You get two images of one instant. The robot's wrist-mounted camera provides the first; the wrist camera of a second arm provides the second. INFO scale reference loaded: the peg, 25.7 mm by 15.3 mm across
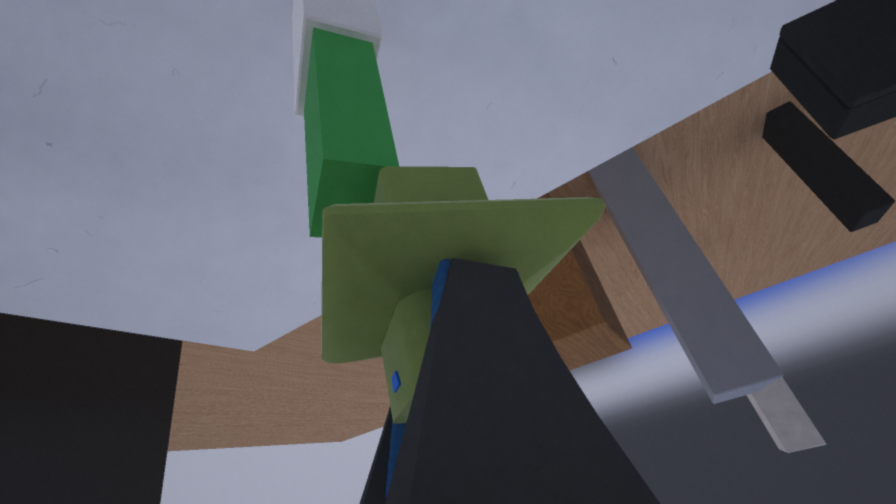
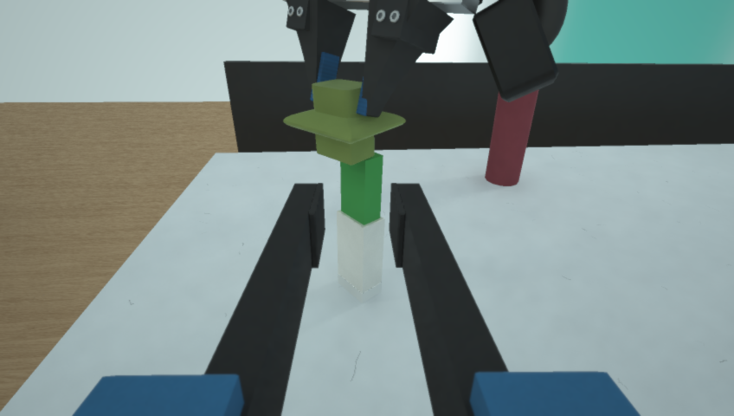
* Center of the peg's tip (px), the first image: x=351, y=205
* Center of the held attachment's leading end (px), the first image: x=416, y=213
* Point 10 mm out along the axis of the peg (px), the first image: x=355, y=241
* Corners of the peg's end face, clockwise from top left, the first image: x=323, y=158, x=399, y=168, x=372, y=239, x=309, y=237
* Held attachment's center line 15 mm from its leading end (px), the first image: x=430, y=268
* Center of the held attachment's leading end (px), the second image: x=345, y=154
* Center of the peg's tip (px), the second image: x=361, y=152
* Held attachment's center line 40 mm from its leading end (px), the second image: x=342, y=87
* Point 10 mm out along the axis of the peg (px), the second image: x=361, y=137
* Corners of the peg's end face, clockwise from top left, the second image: x=340, y=149, x=357, y=145, x=383, y=155, x=365, y=160
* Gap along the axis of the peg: 2.4 mm
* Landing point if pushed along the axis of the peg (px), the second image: x=345, y=158
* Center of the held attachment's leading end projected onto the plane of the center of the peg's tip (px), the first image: x=414, y=205
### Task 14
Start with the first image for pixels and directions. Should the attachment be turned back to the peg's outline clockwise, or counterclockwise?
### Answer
clockwise
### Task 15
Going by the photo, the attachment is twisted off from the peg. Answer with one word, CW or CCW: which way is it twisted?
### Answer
CCW
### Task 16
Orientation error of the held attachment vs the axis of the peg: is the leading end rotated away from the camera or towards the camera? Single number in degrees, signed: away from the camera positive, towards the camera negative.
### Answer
-1
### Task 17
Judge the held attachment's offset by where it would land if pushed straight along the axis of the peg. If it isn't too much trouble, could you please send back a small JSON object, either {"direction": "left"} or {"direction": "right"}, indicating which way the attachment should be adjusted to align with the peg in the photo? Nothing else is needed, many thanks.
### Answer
{"direction": "left"}
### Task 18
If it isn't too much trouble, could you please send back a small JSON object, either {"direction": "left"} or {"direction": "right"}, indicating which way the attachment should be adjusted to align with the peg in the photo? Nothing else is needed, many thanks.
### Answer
{"direction": "left"}
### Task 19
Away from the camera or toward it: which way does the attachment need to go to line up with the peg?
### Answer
toward
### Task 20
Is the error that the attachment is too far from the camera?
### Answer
Yes
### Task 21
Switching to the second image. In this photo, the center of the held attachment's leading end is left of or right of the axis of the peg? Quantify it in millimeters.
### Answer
Left, 10.3 mm
